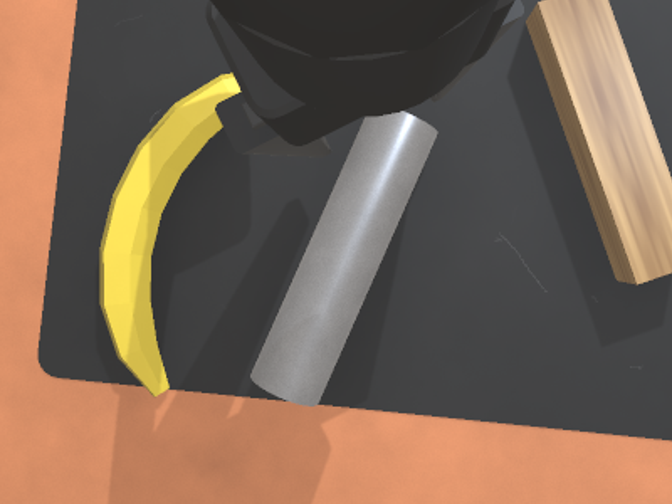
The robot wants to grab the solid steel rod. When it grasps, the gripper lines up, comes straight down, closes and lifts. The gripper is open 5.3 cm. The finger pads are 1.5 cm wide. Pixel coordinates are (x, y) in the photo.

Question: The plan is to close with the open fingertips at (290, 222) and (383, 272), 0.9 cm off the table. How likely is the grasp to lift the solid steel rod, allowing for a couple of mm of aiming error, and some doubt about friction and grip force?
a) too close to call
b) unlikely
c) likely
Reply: c
